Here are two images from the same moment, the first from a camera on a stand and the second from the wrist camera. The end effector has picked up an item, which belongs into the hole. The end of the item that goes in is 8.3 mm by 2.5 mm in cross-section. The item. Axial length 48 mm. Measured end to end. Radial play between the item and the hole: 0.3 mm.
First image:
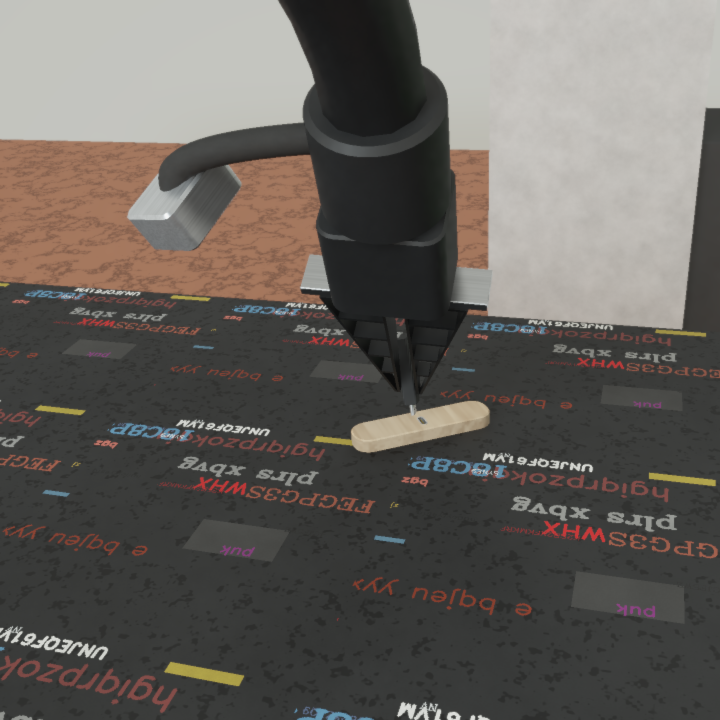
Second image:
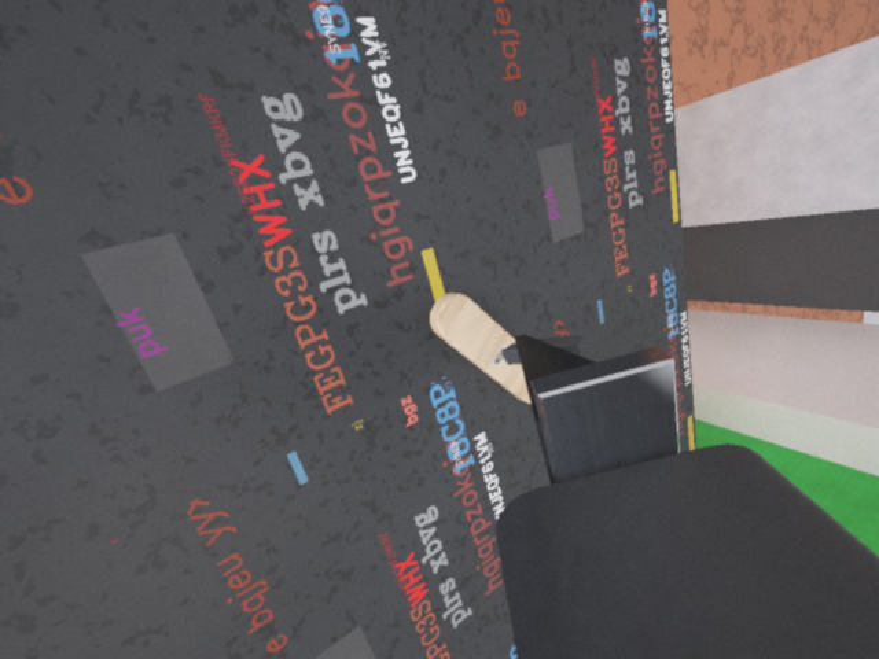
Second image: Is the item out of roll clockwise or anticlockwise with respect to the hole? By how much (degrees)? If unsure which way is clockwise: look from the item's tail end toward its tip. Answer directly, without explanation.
31° clockwise
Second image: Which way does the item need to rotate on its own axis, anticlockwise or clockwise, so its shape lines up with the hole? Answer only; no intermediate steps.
Anticlockwise
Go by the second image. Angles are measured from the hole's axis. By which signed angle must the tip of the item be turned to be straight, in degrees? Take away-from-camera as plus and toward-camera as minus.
+3°
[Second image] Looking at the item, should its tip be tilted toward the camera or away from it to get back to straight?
away
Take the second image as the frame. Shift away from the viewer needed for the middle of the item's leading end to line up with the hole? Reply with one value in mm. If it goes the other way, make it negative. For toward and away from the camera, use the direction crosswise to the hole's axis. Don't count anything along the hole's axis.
6
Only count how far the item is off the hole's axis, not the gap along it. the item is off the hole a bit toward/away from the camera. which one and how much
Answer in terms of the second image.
toward, 6 mm
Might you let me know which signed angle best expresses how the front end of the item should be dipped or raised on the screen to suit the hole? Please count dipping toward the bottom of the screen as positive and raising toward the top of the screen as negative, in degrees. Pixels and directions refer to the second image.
-16°
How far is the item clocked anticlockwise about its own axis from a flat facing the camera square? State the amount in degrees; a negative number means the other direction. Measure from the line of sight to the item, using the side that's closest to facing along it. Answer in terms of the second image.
24
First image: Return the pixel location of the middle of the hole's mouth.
(422, 420)
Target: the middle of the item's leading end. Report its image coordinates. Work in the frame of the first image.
(413, 413)
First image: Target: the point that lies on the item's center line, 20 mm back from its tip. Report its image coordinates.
(408, 382)
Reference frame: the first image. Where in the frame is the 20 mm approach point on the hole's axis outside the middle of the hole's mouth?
(421, 392)
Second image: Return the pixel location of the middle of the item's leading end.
(500, 354)
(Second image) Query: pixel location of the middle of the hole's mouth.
(500, 356)
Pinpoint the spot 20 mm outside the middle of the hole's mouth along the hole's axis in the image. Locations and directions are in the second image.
(525, 364)
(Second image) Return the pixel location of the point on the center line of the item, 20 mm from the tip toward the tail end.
(530, 351)
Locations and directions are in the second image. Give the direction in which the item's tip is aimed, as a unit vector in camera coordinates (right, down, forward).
[-0.60, 0.10, 0.79]
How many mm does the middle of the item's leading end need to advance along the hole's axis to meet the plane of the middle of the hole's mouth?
7 mm
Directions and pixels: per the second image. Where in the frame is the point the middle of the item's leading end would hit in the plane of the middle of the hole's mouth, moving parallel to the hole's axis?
(492, 352)
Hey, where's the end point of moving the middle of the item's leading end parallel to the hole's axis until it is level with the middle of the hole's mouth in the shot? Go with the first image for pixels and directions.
(414, 423)
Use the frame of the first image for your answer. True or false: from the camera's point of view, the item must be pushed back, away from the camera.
True
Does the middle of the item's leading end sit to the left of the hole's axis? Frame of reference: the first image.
Yes
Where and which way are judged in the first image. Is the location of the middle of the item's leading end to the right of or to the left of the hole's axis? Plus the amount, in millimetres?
5 mm left
